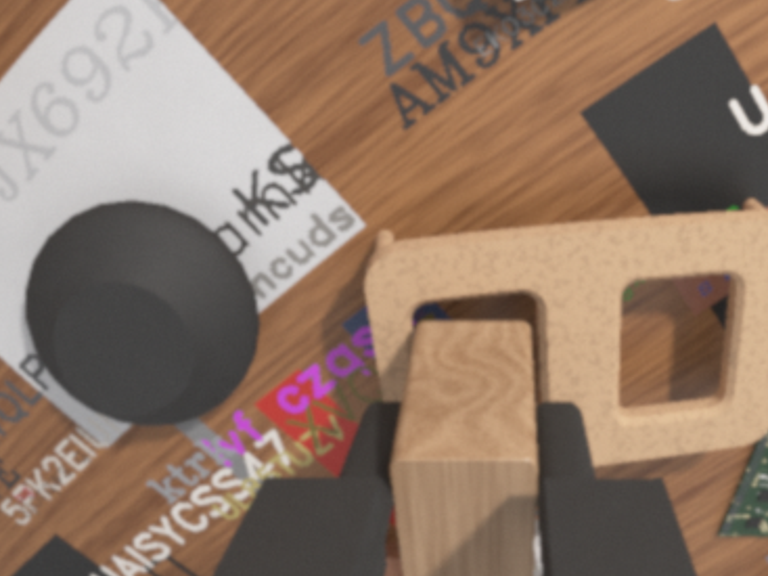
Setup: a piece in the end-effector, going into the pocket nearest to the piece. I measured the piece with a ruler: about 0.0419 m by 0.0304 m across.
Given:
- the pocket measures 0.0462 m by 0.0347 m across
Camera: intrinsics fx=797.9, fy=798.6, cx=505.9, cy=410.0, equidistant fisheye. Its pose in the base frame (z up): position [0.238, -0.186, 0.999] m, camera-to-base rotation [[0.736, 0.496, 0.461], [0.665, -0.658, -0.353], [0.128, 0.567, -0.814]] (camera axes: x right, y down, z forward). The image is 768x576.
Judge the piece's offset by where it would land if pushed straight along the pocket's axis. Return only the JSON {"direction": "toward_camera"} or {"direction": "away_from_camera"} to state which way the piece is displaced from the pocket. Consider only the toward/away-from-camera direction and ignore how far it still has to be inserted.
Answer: {"direction": "away_from_camera"}
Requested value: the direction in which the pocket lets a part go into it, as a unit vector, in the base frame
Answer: [0.00, 0.00, -1.00]
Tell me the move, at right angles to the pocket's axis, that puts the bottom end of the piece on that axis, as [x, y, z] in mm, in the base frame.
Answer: [0.5, 2.6, 0.0]
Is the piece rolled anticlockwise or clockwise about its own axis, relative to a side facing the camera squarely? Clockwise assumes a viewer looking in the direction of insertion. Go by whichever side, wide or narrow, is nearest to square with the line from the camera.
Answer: Anticlockwise
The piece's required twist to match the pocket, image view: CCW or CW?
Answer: CCW
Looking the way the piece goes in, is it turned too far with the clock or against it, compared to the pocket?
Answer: With it
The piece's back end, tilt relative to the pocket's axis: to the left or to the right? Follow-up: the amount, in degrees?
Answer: 7 deg left
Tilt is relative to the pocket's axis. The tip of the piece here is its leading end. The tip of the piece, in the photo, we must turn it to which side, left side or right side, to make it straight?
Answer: left
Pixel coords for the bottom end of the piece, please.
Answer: [474, 386]
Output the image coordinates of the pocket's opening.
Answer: [480, 374]
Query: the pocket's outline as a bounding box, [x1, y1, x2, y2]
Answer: [409, 294, 543, 446]
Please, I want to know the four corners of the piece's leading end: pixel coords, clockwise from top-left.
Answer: [415, 320], [530, 320], [528, 446], [424, 446]
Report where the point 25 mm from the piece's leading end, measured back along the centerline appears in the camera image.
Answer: [471, 442]
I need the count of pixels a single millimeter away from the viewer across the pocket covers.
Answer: 3.0
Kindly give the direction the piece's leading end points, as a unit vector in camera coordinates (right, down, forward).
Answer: [0.00, -0.58, 0.81]
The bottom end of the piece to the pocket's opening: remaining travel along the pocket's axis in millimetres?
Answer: 4 mm
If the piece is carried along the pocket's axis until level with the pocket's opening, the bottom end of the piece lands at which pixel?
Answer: [473, 379]
